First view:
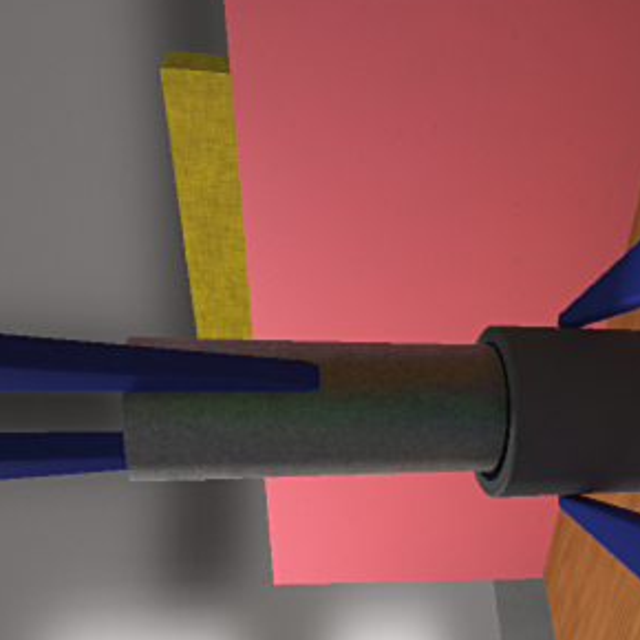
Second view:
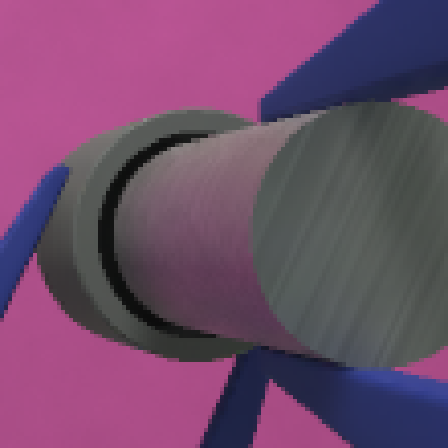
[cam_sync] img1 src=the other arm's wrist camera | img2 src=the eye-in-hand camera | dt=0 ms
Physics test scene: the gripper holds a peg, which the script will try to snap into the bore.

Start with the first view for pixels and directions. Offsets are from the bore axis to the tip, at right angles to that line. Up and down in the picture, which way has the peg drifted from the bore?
Up

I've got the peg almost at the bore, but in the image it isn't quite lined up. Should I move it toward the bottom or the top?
bottom

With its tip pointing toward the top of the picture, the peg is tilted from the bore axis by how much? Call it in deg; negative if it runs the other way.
0

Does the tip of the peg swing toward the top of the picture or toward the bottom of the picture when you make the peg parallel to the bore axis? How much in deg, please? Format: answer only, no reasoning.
0 deg

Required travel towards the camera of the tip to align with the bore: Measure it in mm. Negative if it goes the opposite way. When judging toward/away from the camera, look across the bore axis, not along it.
0
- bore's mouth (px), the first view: (488, 411)
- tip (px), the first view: (487, 408)
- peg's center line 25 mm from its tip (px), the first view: (349, 408)
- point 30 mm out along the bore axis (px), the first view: (321, 412)
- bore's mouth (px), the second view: (199, 235)
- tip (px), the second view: (205, 235)
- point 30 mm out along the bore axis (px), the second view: (270, 235)
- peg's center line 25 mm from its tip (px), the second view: (263, 235)
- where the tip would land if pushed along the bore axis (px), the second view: (205, 235)
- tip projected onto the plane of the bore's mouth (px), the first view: (487, 408)
